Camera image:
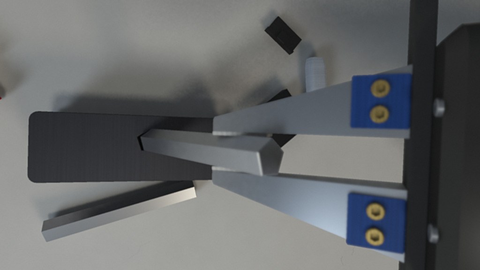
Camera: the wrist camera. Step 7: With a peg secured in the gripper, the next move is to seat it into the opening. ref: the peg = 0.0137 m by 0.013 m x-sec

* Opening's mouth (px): (148, 140)
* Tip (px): (151, 140)
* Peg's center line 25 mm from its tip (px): (170, 143)
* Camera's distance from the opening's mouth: 18.7 cm
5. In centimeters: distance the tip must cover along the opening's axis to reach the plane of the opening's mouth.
Can't tell exactly from nearly end-on: probably 0.00 to 1.80 cm. A side view would help.
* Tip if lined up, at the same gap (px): (148, 141)
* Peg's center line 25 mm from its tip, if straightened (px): (149, 142)
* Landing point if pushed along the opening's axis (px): (151, 140)
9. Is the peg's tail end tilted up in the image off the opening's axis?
No
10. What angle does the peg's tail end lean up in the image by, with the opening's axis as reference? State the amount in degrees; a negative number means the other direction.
-2
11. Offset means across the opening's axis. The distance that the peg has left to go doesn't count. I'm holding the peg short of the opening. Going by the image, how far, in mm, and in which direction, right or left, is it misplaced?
1.5 mm, right
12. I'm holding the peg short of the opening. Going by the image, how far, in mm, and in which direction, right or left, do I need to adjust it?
1.5 mm, left
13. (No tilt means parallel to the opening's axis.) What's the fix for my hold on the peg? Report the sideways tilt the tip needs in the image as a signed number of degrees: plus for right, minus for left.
26°
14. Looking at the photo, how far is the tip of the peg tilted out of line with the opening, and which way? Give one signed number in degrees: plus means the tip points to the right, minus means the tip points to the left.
-26°
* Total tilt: 26 degrees
